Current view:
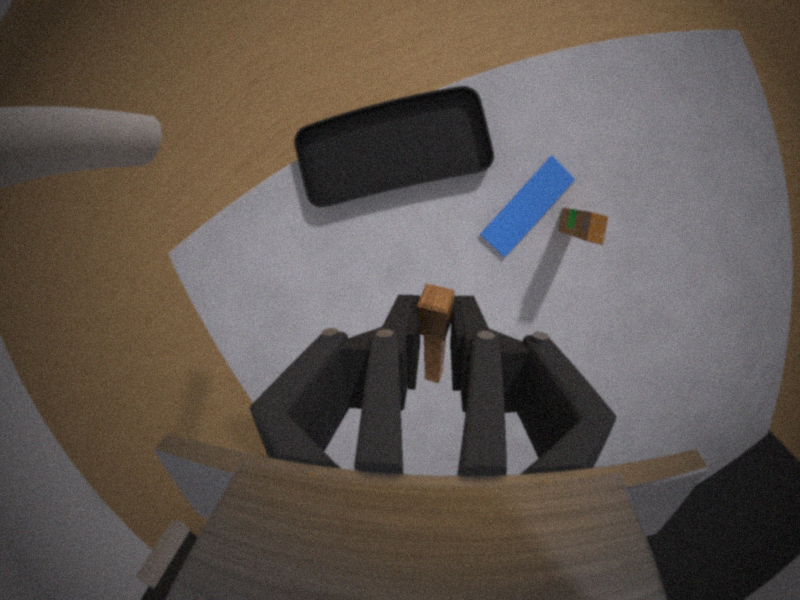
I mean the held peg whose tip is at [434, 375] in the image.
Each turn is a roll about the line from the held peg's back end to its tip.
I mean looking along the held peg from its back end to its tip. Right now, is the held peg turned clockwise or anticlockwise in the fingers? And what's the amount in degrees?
clockwise, 16 degrees
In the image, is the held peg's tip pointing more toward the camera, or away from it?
away
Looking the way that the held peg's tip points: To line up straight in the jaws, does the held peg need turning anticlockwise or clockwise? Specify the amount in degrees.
anticlockwise, 16 degrees
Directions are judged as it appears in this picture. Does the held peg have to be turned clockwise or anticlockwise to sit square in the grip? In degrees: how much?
anticlockwise, 16 degrees
